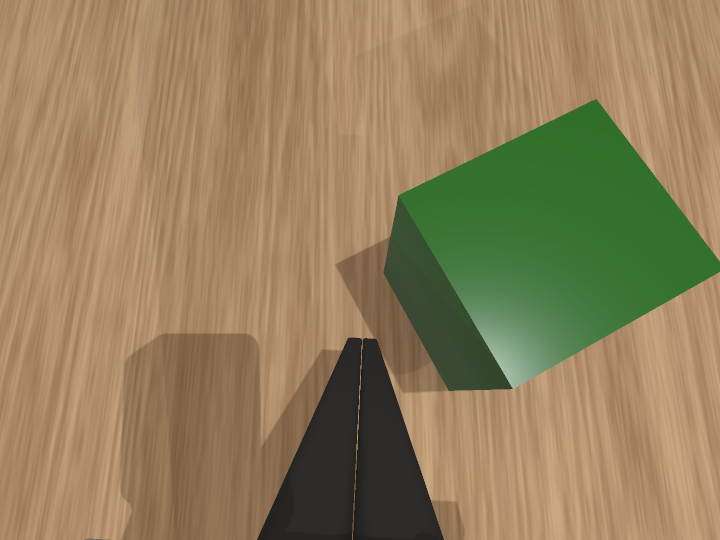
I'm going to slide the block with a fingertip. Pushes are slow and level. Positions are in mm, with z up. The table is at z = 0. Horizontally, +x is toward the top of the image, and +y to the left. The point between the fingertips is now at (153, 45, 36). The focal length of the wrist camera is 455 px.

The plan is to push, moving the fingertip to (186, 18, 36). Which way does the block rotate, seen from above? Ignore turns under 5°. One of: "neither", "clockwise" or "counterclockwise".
clockwise

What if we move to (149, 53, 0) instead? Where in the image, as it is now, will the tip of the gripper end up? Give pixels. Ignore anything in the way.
(338, 368)
